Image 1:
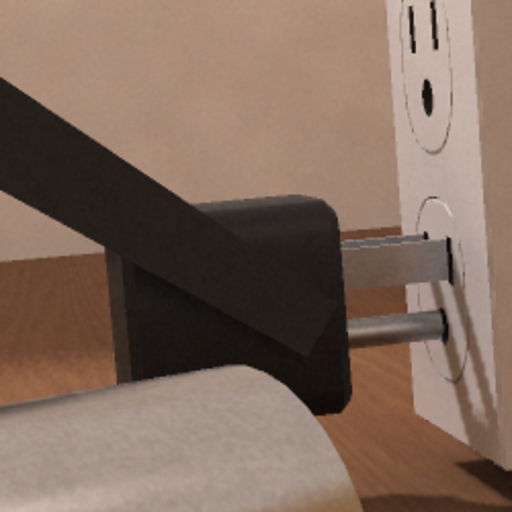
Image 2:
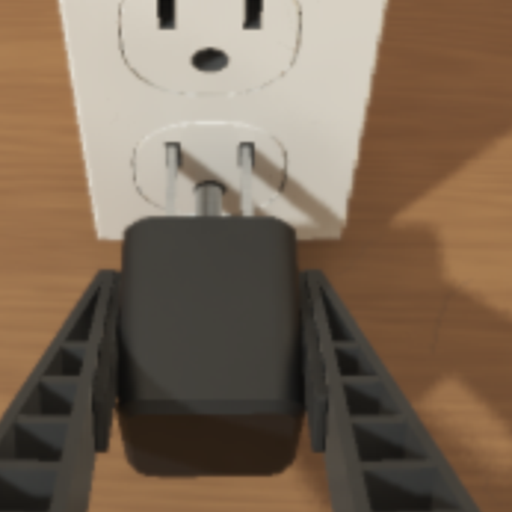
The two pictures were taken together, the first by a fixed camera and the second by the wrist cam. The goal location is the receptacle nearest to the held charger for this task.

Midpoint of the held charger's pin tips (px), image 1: (438, 287)
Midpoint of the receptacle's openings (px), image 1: (440, 289)
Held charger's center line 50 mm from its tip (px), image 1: (127, 321)
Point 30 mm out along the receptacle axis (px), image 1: (256, 308)
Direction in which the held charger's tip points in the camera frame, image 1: [0.98, -0.10, 0.20]
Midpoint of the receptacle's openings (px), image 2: (209, 171)
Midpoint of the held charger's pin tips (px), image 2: (208, 171)
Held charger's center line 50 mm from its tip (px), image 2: (210, 440)
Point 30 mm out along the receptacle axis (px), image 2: (209, 323)
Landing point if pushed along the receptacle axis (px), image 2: (208, 170)
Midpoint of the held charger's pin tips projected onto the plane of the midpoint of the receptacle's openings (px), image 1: (440, 287)
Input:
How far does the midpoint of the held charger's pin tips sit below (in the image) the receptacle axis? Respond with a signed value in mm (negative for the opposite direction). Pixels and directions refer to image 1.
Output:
0
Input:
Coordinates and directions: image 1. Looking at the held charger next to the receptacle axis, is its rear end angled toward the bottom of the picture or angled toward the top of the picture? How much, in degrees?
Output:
0°
